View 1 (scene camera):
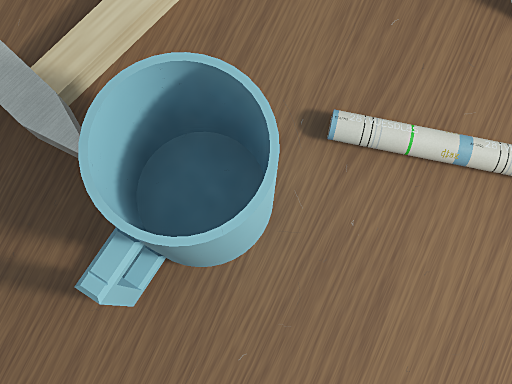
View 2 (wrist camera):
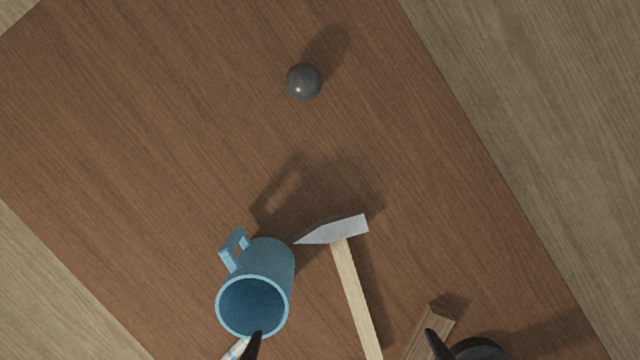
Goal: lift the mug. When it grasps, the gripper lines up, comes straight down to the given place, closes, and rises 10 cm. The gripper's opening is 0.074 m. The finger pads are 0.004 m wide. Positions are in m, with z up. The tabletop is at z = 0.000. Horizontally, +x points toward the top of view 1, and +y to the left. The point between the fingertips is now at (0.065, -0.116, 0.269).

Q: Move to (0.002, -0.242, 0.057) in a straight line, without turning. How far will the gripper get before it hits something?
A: About 0.221 m
